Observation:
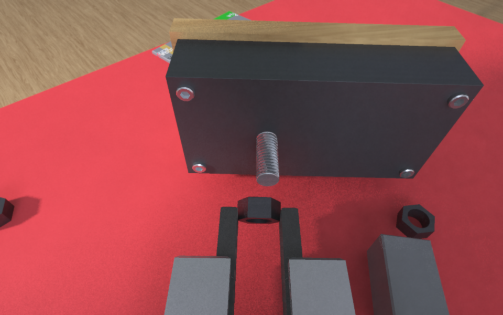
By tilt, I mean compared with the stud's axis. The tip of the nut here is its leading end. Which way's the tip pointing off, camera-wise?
Toward the camera.
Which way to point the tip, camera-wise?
Away from the camera.
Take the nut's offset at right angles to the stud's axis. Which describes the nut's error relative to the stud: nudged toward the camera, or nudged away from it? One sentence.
It's nudged away from the camera.
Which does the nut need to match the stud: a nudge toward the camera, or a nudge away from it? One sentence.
It needs a nudge toward the camera.
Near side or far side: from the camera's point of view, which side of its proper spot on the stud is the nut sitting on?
Far side
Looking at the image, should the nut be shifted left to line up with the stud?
No
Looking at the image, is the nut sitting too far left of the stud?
Yes
